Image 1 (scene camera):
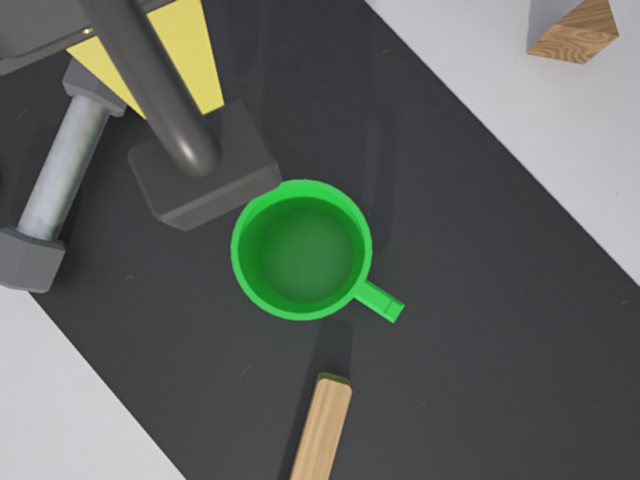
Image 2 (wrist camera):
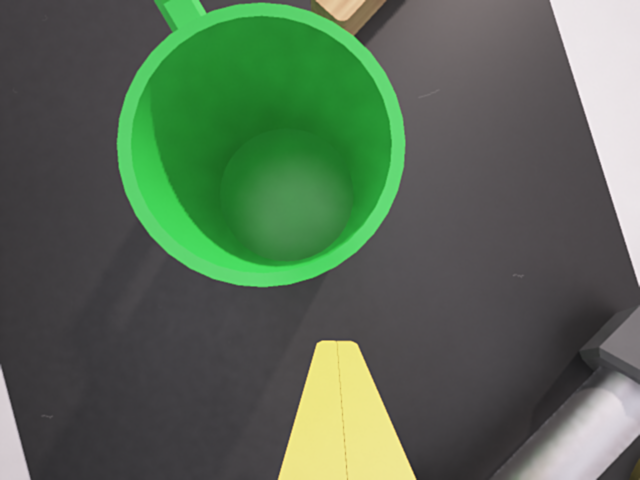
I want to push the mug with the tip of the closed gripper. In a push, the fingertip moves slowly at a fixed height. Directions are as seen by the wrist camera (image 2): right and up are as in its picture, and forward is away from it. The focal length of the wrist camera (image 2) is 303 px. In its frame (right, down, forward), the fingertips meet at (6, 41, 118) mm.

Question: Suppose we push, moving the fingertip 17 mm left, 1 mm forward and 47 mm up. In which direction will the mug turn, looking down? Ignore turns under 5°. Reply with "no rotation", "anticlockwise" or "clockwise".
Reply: no rotation
